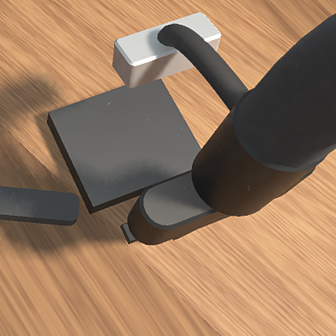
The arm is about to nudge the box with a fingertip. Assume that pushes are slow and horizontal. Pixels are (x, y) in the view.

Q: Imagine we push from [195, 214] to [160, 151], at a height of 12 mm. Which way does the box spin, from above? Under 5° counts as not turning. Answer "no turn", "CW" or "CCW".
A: CCW
